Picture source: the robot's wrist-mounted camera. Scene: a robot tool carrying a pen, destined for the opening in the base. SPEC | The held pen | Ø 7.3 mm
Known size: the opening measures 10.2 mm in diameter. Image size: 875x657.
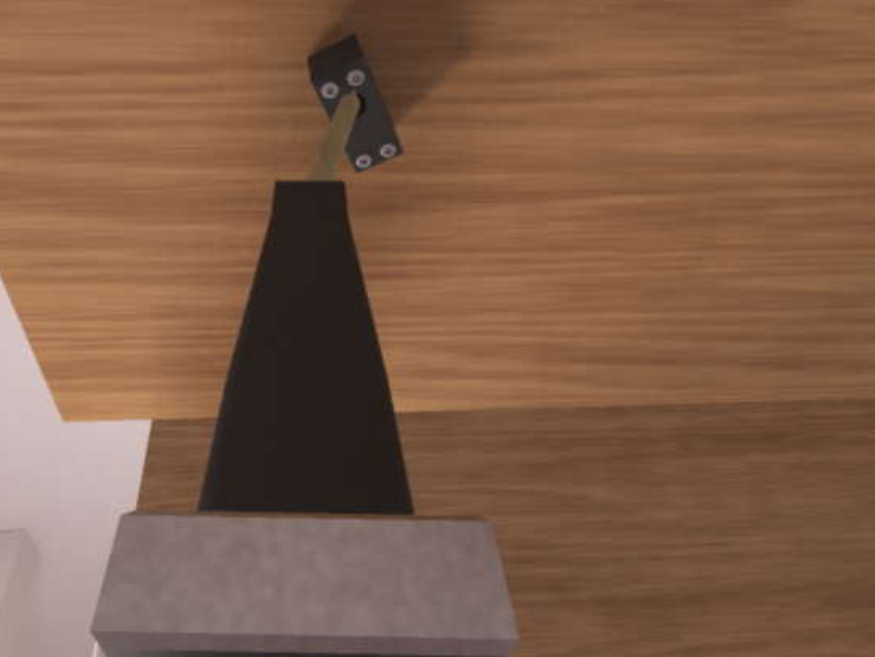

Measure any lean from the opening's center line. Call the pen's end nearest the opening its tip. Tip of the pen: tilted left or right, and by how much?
Right by 14.9°

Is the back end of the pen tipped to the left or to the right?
left

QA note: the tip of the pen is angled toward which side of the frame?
Right

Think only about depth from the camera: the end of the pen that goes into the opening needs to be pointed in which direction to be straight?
Toward the camera

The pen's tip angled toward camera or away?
away

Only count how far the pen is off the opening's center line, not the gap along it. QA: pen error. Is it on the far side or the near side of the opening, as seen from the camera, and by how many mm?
Near side, 7 mm

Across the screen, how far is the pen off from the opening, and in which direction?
2 mm to the right

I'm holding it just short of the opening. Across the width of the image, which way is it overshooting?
To the right.

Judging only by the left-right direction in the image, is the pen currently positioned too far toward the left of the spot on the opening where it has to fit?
No
